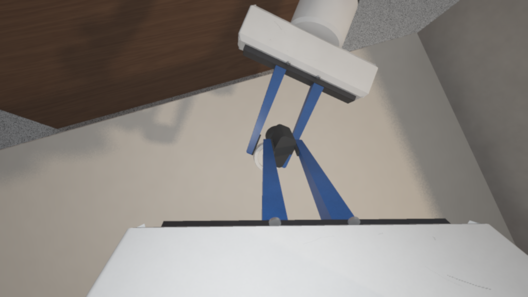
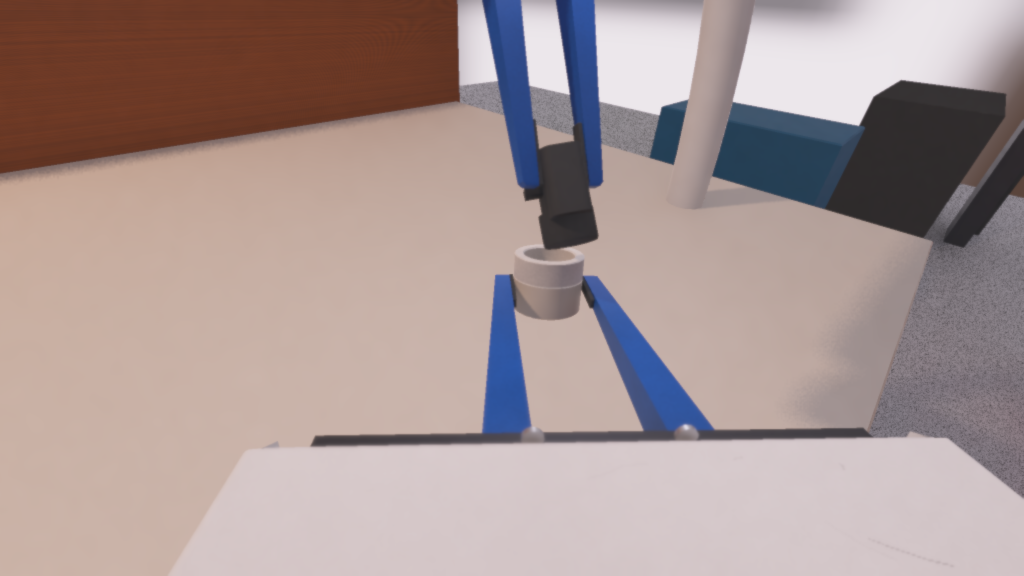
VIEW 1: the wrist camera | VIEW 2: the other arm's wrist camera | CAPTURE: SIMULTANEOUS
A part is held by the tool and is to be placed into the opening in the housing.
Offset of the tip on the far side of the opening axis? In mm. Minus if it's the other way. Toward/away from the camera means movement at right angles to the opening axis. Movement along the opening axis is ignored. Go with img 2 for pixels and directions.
-21.5

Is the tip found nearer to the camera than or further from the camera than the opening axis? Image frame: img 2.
Nearer

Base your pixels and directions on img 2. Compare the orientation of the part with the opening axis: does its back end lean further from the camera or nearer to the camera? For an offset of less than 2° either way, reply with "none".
Further

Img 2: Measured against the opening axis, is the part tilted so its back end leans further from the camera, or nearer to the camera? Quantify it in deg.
Further, 22°

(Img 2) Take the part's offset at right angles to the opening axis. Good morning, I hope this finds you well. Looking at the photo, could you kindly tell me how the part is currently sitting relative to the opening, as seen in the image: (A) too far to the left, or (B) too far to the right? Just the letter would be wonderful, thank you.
B

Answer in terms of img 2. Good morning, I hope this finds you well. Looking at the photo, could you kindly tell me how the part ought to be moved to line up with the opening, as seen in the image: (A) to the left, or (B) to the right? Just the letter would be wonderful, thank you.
A

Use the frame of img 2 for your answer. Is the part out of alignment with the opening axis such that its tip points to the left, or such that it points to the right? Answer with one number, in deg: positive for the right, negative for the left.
+15

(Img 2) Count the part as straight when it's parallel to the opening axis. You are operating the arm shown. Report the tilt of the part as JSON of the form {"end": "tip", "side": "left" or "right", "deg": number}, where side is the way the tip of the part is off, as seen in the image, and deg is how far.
{"end": "tip", "side": "right", "deg": 15}
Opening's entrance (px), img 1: x=268, y=157
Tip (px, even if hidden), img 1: x=275, y=134
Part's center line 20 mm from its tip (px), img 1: x=279, y=145
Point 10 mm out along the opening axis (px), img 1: x=270, y=158
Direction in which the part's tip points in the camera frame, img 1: [-0.10, -0.50, 0.86]
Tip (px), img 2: x=571, y=243
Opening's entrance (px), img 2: x=549, y=253
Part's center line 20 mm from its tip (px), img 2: x=561, y=189
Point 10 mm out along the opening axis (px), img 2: x=551, y=229
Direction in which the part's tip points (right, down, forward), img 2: [0.18, 0.98, -0.04]
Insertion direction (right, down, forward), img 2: [-0.04, 0.93, 0.36]
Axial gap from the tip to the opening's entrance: 10.3 mm
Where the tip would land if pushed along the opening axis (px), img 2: x=569, y=271
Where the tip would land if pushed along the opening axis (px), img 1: x=274, y=134
